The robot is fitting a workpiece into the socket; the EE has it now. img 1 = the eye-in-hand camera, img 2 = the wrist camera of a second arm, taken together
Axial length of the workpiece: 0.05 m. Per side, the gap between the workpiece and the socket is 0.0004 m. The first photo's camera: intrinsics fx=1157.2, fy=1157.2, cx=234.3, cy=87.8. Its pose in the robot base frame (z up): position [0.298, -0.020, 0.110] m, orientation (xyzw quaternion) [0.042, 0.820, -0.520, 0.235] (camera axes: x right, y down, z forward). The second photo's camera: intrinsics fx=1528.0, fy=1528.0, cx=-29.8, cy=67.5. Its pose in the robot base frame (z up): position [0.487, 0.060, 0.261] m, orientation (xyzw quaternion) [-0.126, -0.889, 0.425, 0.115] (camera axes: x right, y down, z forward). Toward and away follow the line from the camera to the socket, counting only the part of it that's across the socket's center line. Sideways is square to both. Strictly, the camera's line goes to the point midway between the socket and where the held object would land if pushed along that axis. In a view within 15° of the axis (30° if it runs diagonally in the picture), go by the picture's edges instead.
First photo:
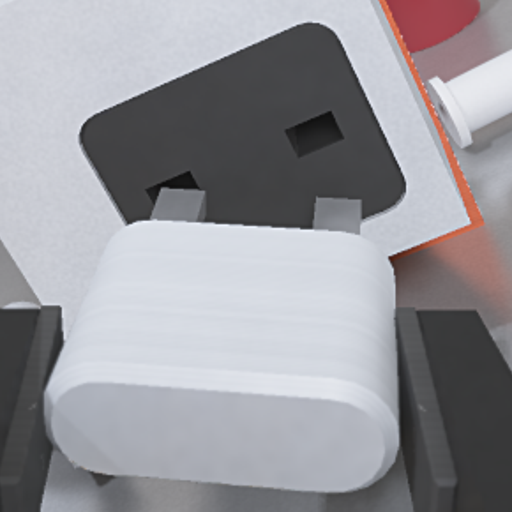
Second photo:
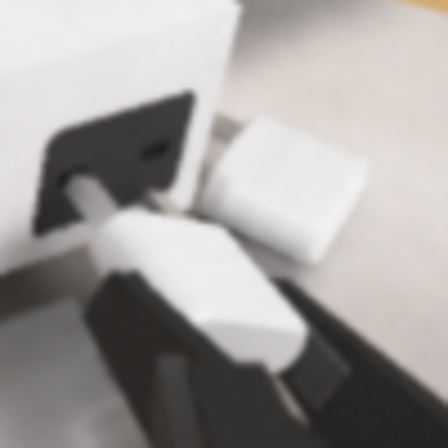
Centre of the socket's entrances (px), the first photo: [243, 164]
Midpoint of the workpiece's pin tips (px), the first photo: [260, 204]
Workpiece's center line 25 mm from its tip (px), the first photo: [241, 301]
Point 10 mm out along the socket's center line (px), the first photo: [243, 197]
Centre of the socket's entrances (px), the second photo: [114, 164]
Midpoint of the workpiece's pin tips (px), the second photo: [116, 190]
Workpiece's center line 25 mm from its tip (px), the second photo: [174, 264]
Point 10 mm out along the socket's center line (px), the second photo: [139, 193]
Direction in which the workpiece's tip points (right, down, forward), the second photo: [-0.41, -0.55, 0.72]
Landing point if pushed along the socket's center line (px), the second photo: [109, 183]
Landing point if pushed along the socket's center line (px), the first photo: [260, 196]
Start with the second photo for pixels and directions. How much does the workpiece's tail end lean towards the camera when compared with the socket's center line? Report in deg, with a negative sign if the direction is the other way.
6
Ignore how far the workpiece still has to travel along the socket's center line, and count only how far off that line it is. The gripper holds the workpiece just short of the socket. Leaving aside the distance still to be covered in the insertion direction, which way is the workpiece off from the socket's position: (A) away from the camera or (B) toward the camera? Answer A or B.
A
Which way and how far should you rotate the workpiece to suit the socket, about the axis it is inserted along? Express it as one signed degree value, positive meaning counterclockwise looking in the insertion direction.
+26°
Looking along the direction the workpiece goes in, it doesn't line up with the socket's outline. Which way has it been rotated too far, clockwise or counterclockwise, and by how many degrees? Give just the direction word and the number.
clockwise 26
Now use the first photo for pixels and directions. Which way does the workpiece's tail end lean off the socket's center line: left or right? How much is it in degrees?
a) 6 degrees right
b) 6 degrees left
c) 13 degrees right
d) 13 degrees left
b
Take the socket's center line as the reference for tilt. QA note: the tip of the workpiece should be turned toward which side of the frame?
Left
